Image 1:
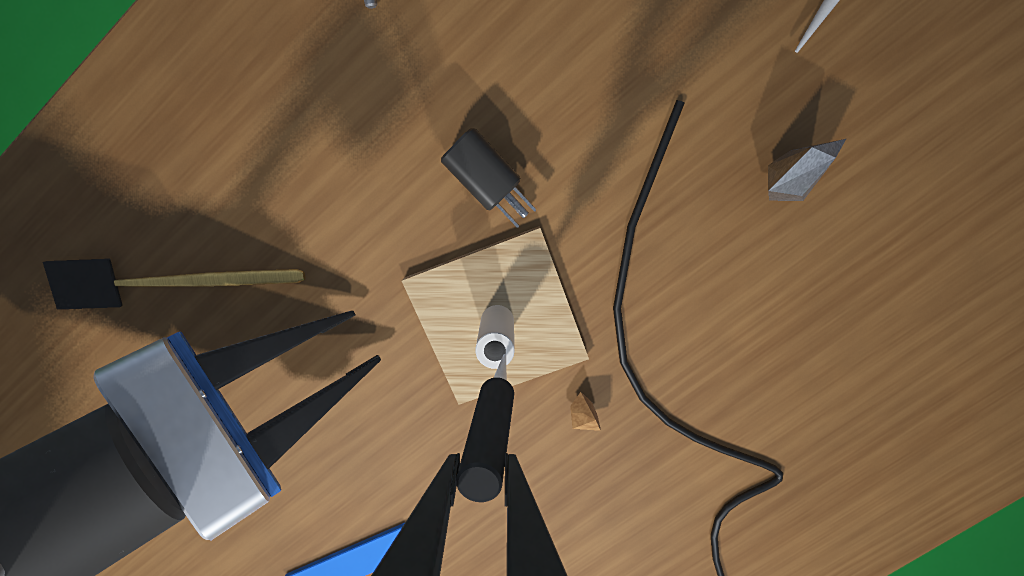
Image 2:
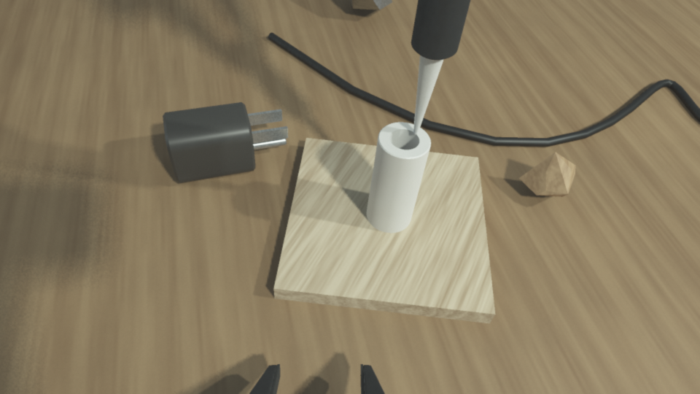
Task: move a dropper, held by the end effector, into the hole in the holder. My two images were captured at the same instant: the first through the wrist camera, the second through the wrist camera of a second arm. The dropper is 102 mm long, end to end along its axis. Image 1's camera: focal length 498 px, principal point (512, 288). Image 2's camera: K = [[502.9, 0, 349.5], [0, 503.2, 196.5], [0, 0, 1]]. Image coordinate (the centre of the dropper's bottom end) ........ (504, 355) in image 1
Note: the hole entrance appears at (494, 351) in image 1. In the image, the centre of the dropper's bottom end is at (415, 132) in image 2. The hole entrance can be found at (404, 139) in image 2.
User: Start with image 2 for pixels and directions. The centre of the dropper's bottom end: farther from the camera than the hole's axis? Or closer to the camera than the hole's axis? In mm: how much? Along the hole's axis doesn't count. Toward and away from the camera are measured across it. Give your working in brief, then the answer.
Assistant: Image 2: tip at (415, 132), hole at (404, 139)
Image 1: tip at (504, 355), hole at (494, 351)
Let g be the gap along the axis, d the offset away from image 2's camera, and s the offset to the right in image 2
s ≈ 3.6 mm
In image 2 it looks 3.2 mm out along the axis: 0.74 g + 0.67 d - 0.01 s = 3.2
In image 1 it looks 5.3 mm across the axis (right is positive): 0.95 d + 0.32 s = 5.3
Solving: g = 0.4 mm, d = 4.4 mm
Answer: farther, 4.4 mm

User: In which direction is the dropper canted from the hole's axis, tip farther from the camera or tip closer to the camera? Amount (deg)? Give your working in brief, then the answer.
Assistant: Tip at (415, 132)
50 mm back along its center line: (440, 18)
If it were straight, that would be at (442, 12)
The difference has a component of 5.7 px closer to the camera
At about 1.65 px/mm, that's 5.7 / 1.65 = 3.5 mm
Its tail end leans asin(3.5 / 50) = 4° that way, so its tip points farther from the camera
Answer: farther, 4 degrees

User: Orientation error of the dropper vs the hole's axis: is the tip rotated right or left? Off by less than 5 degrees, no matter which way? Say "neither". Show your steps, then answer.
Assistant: Tip at (415, 132)
50 mm back along its center line: (440, 18)
If it were straight, that would be at (442, 12)
The difference has a component of 1.7 px left
At about 3.26 px/mm, that's 1.7 / 3.26 = 0.5 mm
Its tail end leans asin(0.5 / 50) = 1° that way, so its tip points right
Answer: neither

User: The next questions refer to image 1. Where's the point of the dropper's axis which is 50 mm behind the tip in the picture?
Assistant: (495, 403)

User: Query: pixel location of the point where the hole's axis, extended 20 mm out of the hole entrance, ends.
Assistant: (493, 367)

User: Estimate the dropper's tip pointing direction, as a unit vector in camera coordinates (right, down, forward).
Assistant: [0.07, -0.28, 0.96]

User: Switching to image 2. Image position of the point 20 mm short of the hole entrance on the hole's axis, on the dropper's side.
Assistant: (413, 97)

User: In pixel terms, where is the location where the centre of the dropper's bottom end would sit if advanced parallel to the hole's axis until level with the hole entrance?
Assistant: (415, 133)

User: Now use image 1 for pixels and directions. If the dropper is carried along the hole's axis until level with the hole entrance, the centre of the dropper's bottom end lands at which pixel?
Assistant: (504, 355)
